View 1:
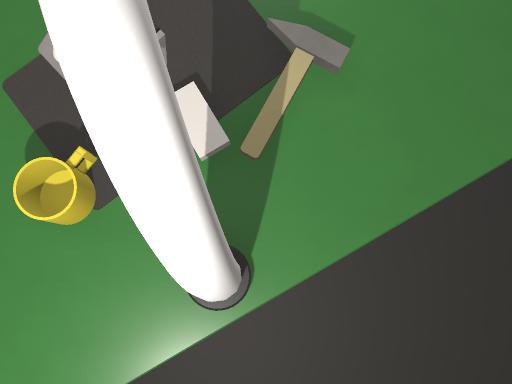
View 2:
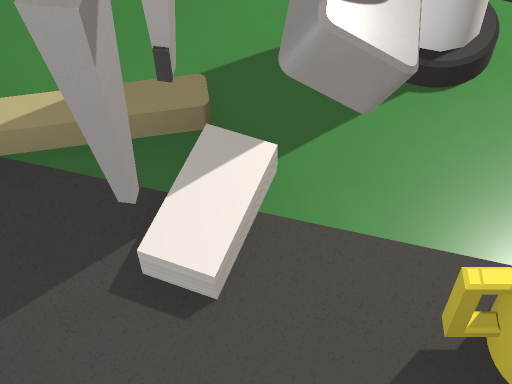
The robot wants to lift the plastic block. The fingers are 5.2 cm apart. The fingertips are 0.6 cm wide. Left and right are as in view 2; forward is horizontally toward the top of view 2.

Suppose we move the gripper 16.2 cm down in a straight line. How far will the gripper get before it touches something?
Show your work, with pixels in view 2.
Path of the gripper's tip: (149, 132) to (185, 317)
Height above the table: 16.6 cm to 0.4 cm
After 14.1 cm, a finger hits the plastic block at (187, 254).
Answer: About 14.1 cm
